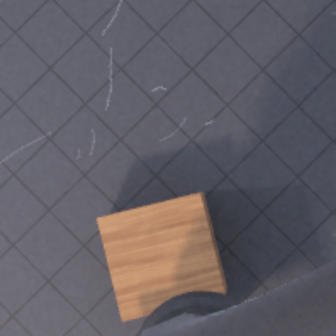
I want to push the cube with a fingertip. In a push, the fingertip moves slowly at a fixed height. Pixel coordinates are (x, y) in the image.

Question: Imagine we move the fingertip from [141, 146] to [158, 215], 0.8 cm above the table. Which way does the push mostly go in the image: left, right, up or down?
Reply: down

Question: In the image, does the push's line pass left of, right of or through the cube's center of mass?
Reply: Through it

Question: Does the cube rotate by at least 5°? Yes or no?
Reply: No
